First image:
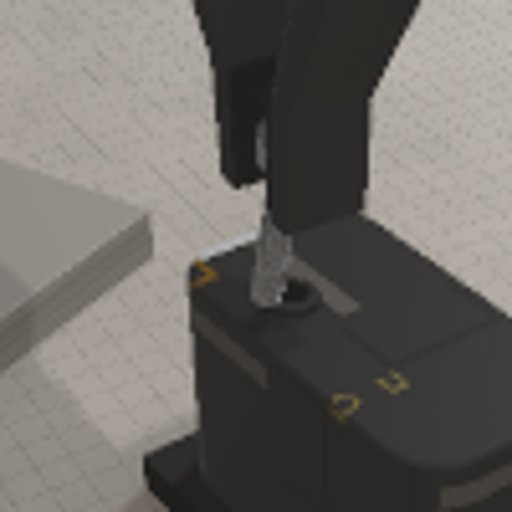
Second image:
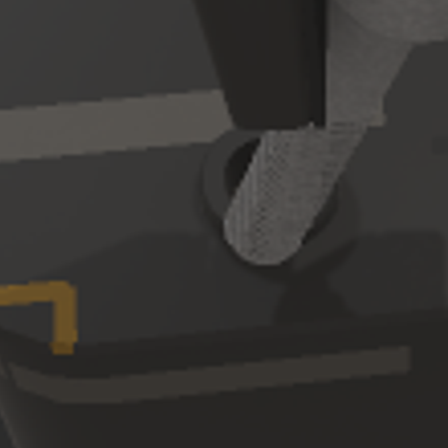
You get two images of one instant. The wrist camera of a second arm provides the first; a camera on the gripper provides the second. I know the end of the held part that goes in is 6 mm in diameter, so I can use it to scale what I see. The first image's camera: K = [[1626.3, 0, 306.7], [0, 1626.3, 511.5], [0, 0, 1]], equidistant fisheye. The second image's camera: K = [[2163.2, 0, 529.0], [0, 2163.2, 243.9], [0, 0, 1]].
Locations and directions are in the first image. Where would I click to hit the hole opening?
(292, 292)
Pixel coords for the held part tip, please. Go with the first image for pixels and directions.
(265, 295)
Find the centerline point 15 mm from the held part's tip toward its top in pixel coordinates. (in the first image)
(274, 241)
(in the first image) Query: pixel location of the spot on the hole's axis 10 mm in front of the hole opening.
(290, 247)
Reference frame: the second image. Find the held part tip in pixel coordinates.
(261, 230)
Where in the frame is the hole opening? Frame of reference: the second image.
(269, 175)
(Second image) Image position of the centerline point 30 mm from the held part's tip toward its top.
(375, 16)
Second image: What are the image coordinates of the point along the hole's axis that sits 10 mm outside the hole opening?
(259, 106)
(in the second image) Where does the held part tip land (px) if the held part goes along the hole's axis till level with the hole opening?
(262, 237)
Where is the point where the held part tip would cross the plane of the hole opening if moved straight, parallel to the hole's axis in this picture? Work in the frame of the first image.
(266, 300)
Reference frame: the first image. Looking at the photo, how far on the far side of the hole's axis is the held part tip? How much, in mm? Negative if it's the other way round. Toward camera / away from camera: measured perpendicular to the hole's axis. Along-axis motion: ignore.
-2.1
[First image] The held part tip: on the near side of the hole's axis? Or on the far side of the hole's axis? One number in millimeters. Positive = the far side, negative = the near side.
-2.1
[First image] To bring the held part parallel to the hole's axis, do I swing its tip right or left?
right
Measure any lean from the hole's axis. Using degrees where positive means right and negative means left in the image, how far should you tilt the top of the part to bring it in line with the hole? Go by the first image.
-8°
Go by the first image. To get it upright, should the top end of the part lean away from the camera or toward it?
away
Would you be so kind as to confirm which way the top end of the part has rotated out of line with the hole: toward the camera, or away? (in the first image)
Toward
